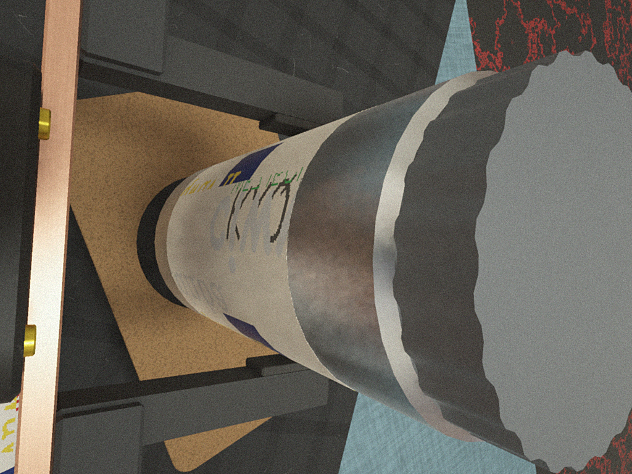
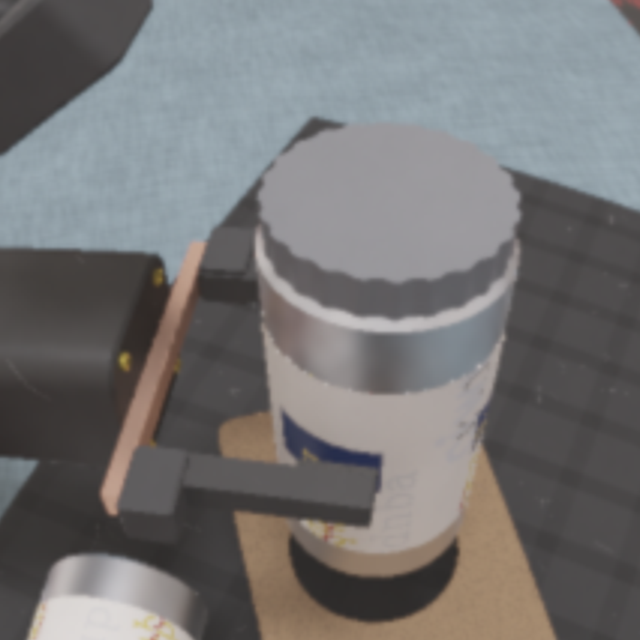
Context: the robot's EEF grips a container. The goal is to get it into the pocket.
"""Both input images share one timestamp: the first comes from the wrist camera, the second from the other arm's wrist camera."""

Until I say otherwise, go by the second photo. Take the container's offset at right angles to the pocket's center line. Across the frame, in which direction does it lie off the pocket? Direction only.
left

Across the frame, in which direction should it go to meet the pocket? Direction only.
right

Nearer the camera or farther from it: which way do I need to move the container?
Nearer the camera.
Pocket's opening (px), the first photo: (208, 242)
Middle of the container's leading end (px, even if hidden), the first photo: (233, 241)
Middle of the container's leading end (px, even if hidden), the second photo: (374, 498)
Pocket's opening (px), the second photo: (374, 545)
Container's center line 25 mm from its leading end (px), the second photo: (376, 457)
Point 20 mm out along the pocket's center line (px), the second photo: (375, 518)
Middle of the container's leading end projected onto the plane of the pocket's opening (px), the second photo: (371, 543)
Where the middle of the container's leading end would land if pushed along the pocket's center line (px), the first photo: (206, 240)
